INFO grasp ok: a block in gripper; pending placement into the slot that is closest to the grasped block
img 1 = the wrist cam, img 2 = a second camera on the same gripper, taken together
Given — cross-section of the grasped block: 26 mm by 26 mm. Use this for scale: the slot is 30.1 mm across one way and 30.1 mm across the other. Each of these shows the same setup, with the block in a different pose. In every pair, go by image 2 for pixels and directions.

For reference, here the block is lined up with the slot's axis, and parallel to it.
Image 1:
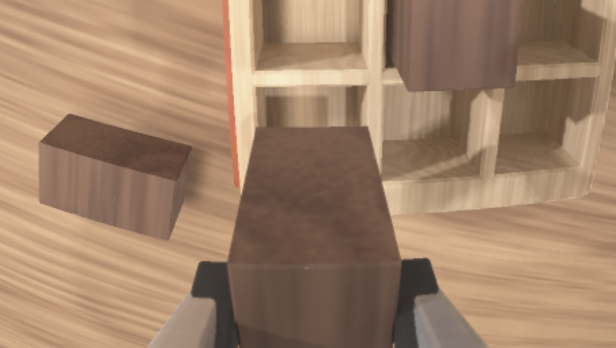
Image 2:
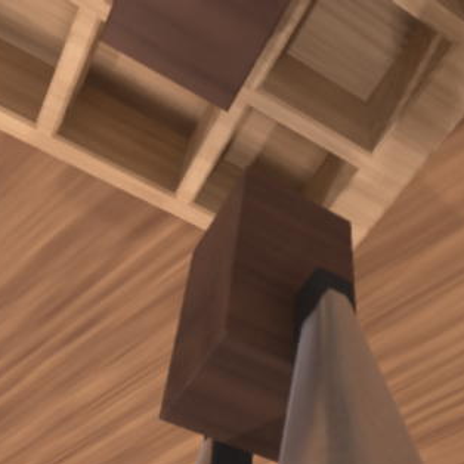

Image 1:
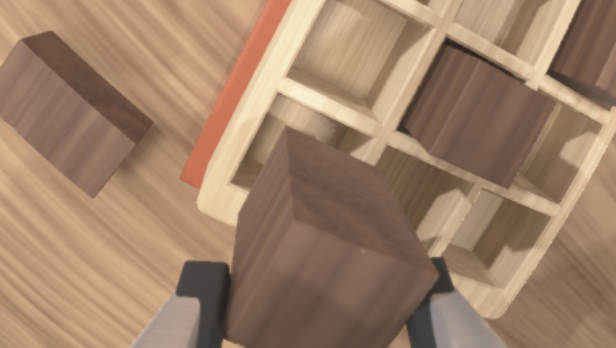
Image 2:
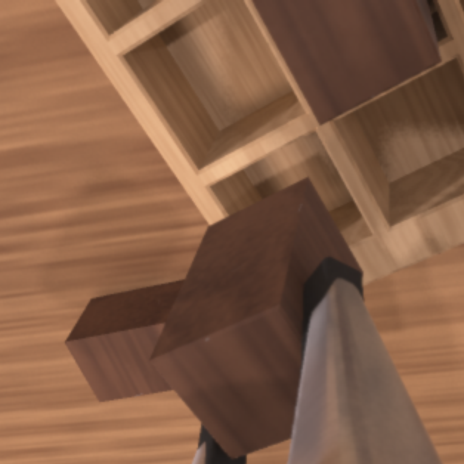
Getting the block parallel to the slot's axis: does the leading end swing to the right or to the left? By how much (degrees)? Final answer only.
0°
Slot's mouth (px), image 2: (291, 212)
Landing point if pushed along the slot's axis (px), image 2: (295, 211)

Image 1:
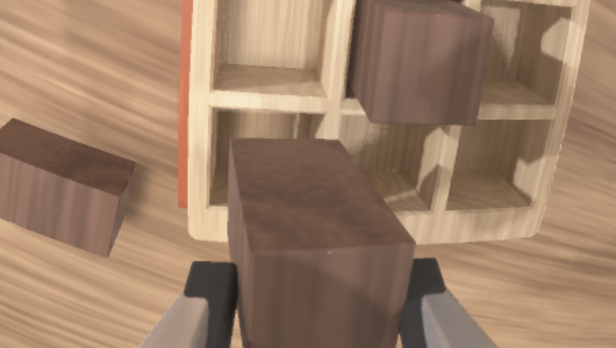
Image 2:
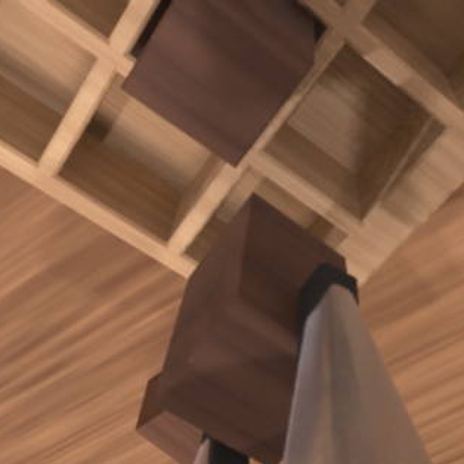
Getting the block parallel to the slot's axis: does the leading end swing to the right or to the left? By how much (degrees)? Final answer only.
0°
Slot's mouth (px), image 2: (265, 245)
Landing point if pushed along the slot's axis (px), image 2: (269, 233)
